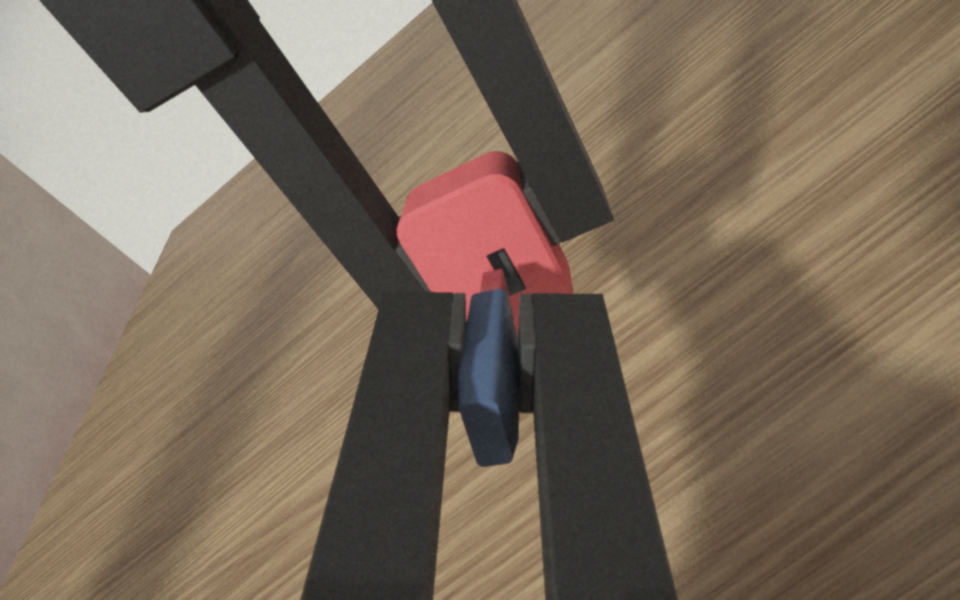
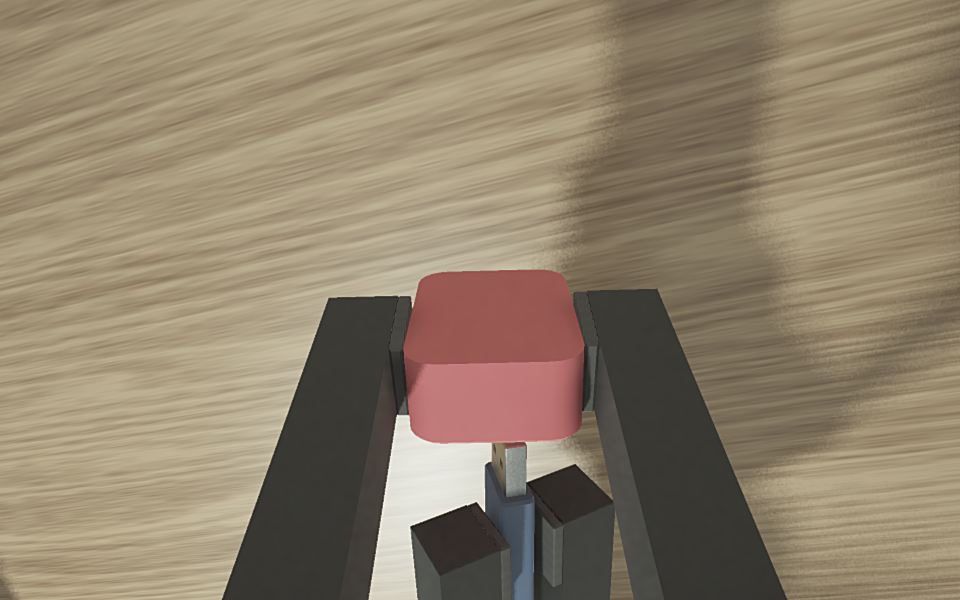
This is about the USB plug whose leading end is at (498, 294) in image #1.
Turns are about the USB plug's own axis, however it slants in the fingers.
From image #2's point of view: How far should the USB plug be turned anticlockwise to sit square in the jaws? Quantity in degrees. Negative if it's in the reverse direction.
14

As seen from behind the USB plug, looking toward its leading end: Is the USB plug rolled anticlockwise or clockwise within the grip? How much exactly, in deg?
14° anticlockwise
